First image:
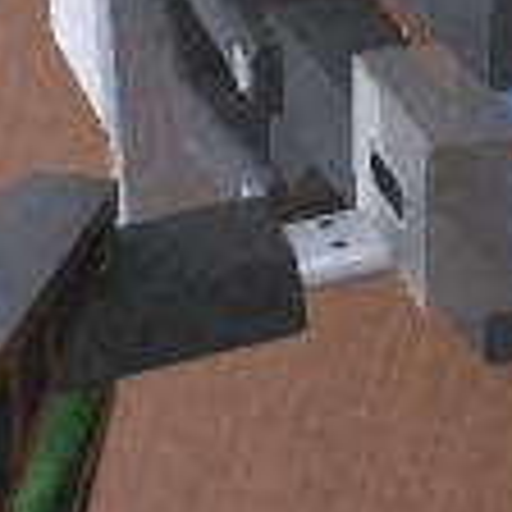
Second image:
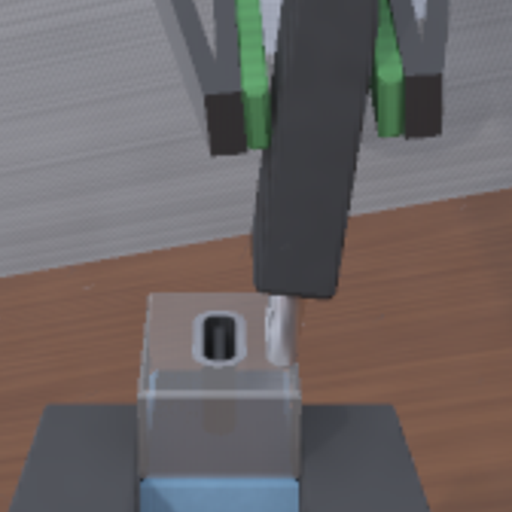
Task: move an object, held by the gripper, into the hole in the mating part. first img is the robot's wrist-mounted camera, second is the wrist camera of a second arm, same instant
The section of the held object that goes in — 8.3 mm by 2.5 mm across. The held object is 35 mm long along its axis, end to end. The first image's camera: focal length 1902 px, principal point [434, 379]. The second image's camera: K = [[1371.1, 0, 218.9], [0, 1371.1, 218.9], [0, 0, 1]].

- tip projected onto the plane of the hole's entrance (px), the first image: [381, 238]
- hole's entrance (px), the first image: [388, 183]
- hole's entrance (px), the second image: [219, 337]
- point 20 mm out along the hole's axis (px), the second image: [219, 114]
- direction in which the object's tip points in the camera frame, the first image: [0.95, -0.24, 0.20]
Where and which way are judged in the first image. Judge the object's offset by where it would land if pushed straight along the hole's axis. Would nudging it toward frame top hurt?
No
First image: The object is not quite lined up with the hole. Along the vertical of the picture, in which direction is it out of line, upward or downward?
Downward
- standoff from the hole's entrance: 0.3 mm
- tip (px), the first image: [378, 239]
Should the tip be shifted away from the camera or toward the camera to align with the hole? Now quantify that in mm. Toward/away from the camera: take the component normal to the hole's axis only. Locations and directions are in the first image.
3.8 mm toward
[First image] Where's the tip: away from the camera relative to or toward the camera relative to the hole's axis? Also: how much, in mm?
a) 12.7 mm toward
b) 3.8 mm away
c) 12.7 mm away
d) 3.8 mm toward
b
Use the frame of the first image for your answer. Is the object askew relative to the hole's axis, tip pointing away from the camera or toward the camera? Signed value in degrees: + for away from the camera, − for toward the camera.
-3
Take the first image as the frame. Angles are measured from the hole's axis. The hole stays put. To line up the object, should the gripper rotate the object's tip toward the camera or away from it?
Rotate the tip 3° away from the camera.
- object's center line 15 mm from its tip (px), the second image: [304, 179]
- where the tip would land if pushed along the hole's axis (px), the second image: [280, 347]
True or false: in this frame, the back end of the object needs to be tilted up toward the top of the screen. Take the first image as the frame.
True
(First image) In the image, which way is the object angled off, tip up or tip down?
Tip up
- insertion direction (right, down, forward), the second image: [0.00, 0.92, 0.38]
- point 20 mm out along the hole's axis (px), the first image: [106, 218]
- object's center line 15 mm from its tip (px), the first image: [178, 286]
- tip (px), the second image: [280, 344]
